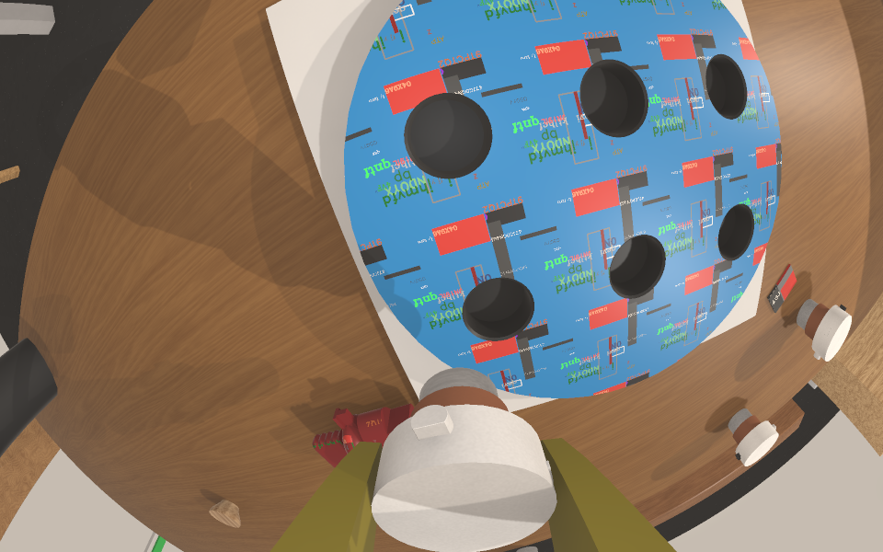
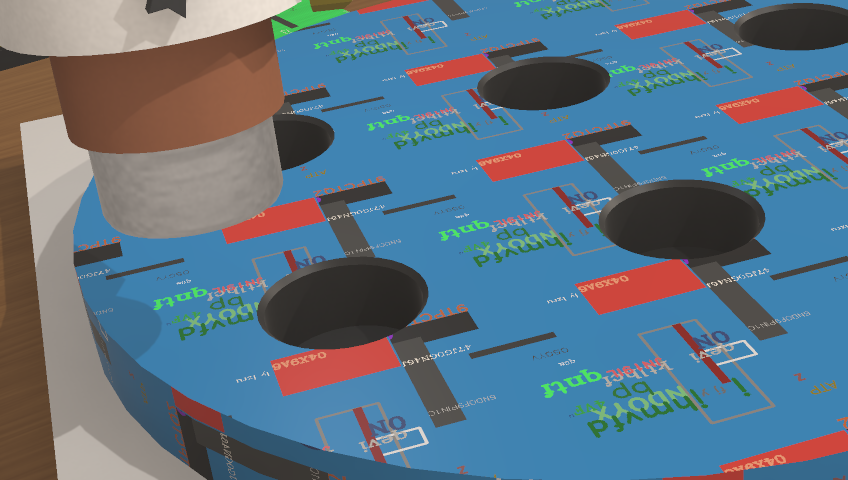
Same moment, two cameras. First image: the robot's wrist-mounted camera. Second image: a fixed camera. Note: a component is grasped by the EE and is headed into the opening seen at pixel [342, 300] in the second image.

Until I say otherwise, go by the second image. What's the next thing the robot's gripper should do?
Swing the component's tail end 6° towards the camera, pivoting on its tip. Move the component 19 mm right and 13 mm away from the camera. Then slide it straight in.
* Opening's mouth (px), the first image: (498, 311)
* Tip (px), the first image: (458, 397)
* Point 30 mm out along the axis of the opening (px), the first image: (513, 359)
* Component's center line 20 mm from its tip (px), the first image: (460, 440)
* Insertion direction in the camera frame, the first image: [-0.01, -0.41, 0.91]
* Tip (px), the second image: (195, 202)
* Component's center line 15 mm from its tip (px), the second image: (175, 104)
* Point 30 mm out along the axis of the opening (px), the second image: (316, 135)
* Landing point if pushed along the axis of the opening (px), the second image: (229, 367)
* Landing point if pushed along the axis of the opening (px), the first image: (454, 347)

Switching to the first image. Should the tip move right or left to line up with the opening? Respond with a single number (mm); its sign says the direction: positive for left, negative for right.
-19

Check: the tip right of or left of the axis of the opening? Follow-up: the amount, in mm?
Left, 19 mm
